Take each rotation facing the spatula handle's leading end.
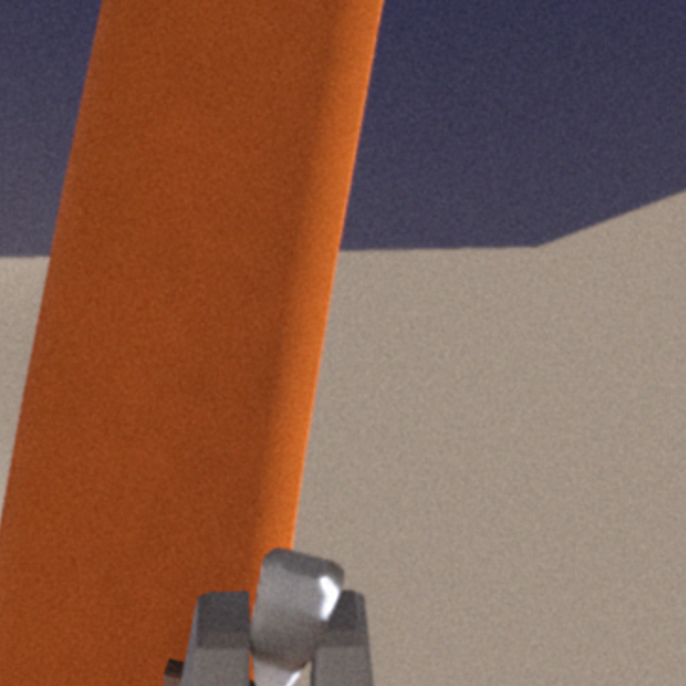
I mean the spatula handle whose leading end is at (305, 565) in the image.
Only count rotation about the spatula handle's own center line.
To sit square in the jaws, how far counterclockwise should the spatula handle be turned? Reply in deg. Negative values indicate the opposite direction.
16
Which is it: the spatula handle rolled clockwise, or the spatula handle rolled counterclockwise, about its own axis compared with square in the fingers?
Clockwise
